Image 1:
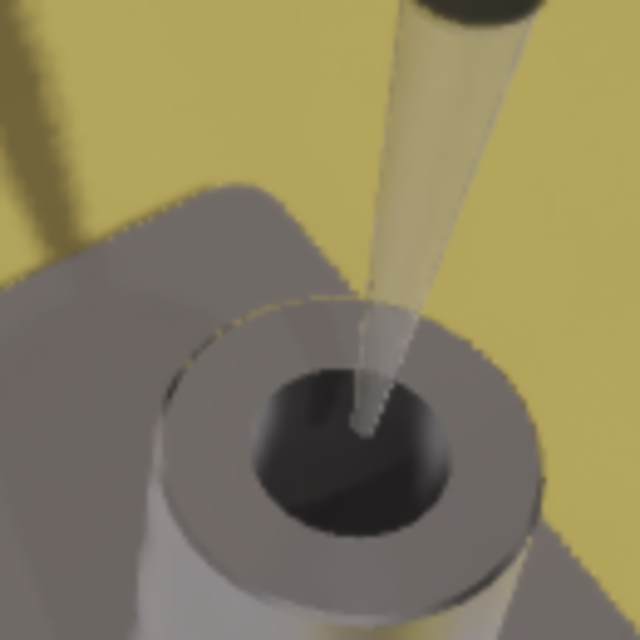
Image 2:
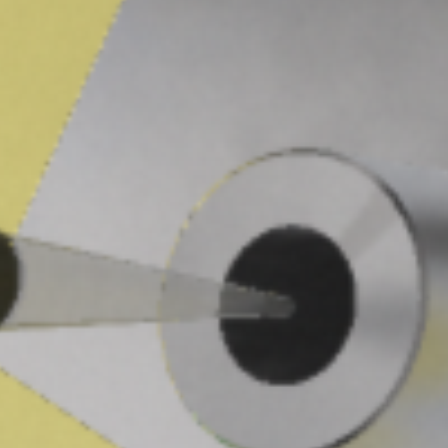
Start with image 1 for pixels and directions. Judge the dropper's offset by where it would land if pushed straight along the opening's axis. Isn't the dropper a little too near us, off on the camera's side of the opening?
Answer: No
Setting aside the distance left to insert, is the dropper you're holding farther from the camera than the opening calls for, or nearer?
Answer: Farther
